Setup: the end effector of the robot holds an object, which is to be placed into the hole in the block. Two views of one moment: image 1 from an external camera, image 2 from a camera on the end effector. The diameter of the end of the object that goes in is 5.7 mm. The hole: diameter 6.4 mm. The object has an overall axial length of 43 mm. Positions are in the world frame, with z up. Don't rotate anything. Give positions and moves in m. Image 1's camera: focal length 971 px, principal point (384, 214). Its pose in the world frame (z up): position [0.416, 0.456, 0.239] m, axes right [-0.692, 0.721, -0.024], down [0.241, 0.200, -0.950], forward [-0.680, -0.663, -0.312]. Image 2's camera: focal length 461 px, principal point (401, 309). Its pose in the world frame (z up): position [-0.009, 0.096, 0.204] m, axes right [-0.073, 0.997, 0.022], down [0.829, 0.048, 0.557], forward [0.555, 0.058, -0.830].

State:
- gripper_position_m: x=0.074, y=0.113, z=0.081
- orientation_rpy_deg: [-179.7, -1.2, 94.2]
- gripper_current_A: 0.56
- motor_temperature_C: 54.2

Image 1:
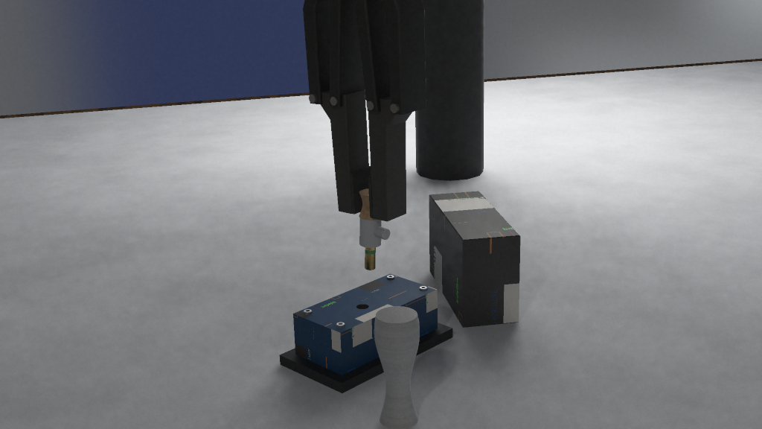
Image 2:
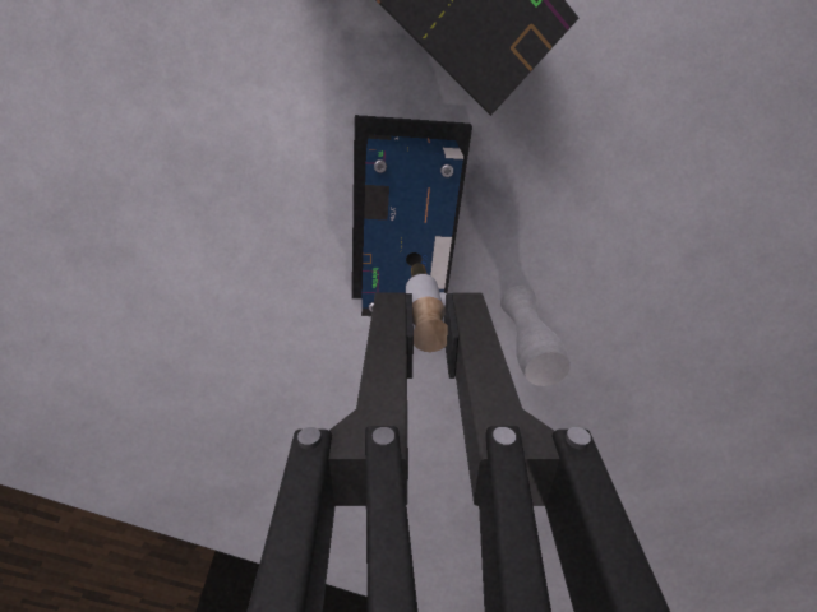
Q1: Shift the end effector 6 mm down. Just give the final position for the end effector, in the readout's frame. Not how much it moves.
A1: x=0.074, y=0.113, z=0.075
